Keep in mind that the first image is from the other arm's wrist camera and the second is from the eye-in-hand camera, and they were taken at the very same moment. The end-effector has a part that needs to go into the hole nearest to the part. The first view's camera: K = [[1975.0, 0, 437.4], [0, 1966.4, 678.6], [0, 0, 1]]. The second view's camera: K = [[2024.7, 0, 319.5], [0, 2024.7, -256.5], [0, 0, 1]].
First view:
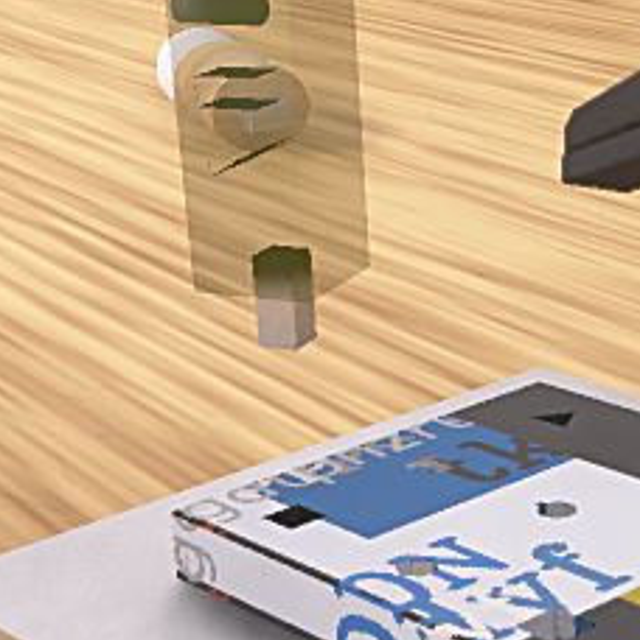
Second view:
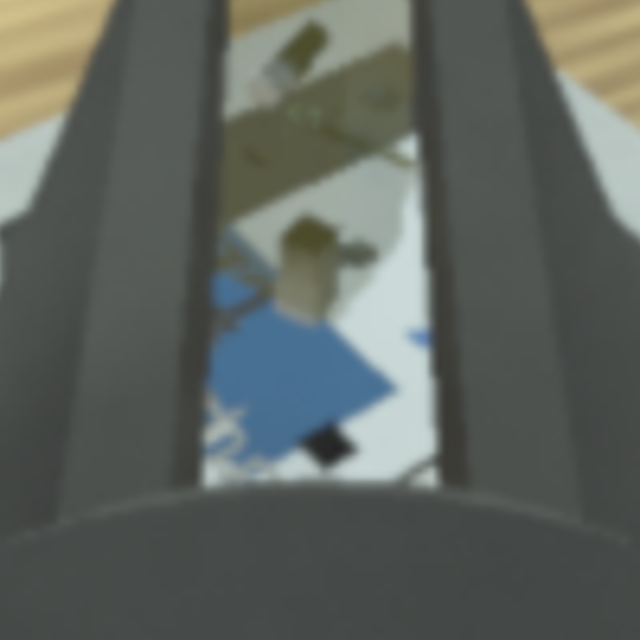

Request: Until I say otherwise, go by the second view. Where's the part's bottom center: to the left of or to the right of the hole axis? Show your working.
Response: Bottom at (306, 307), hole at (328, 446)
Gap along the axis ≈ 19.5 mm
Pushed straight in, it lands at (302, 439)
Its miss has a component of 26.6 px left
Scale that way ≈ 9.25 px/mm
Offset = 26.6 / 9.25 = 2.9 mm
=> left
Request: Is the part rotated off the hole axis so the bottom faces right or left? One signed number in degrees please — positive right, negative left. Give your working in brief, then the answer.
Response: Bottom at (306, 307)
30 mm back along its center line: (314, 77)
If it were straight, that would be at (314, 77)
The difference has a component of 0.0 px right
At about 10.38 px/mm, that's 0.0 / 10.38 = 0.0 mm
Its top leans asin(0.0 / 30) = 0° that way
=> 0
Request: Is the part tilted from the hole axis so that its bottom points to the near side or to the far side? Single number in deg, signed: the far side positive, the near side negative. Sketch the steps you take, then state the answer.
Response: If it were straight, the part would be seen about 45° from end-on
It's seen about 45° from end-on
Its top leans 45 - 45 = 0°
=> 0
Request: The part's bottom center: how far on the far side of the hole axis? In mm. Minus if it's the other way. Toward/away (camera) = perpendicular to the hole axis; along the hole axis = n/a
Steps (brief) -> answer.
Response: The second view: bottom at (306, 307), hole at (328, 446)
The first view: bottom at (288, 342), hole at (294, 516)
Let g be the gap along the axis, d the offset away from the second view's camera, and s the offset to the right in the second view
s ≈ -2.9 mm
In the second view it looks 13.5 mm out along the axis: 0.66 g + 0.75 d + 0.01 s = 13.5
In the first view it looks 19.1 mm out along the axis: 0.92 g - 0.01 d - 0.38 s = 19.1
Solving: g = 19.6 mm, d = 0.8 mm
=> 0.8
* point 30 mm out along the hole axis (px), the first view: (272, 255)
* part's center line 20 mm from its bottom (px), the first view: (273, 159)
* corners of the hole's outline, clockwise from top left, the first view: (261, 517), (297, 504), (327, 516), (290, 529)
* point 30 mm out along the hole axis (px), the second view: (337, 237)
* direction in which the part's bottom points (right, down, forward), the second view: [-0.03, 0.87, 0.49]
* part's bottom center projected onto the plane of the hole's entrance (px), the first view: (301, 506)
